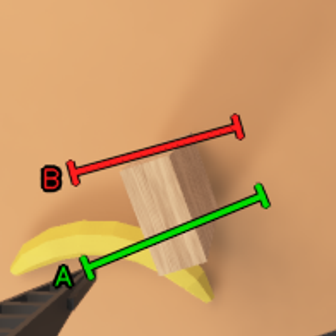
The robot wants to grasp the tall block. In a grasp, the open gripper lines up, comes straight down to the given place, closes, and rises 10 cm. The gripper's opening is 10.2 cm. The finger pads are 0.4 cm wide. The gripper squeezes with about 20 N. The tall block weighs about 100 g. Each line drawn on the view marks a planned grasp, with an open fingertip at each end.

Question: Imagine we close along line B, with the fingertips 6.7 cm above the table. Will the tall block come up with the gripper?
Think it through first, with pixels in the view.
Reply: Open fingertips: (73, 173) and (237, 126)
Way in: clear.
The fingers overlap it by 3.3 cm from their tips.
Width at the pads: 2.6 cm
Once gripped, the pads press on it about 5° from head-on.
Weight: about 100 g
Center of mass: (177, 194), 3.1 cm horizontally from the middle of where it's gripped
The pads can hold that.
Answer: Yes
